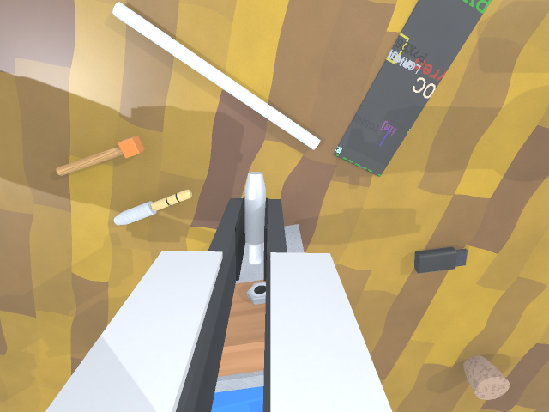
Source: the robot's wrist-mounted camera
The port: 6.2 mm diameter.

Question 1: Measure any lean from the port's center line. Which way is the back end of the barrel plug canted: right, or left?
It's canted right.
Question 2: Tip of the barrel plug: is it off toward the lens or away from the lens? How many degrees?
Toward the lens, 3°
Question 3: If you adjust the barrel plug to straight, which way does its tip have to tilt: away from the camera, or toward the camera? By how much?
Away from the camera, 3 degrees
